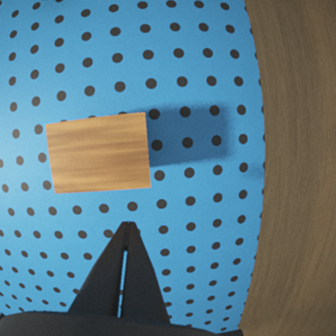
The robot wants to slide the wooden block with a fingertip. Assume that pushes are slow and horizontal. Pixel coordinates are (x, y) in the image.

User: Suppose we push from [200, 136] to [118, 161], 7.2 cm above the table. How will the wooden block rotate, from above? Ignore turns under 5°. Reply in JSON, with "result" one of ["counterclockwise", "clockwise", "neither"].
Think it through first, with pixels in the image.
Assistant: In the image, it goes mostly left.
The center of mass is at [105, 149]. Projected to the push's height, it's at [98, 153].
The push's line passes below the center of mass.
Pushing left, below the center of mass, turns it clockwise.
Answer: {"result": "clockwise"}
